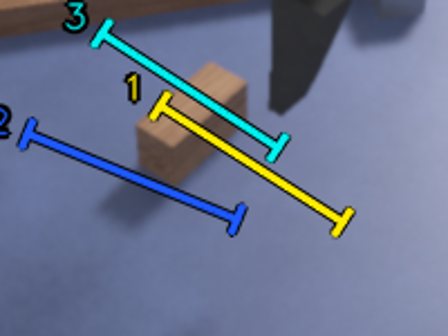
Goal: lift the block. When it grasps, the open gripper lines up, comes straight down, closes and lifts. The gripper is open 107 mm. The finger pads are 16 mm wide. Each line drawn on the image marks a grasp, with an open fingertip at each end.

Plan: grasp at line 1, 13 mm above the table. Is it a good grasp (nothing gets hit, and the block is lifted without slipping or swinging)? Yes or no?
Yes
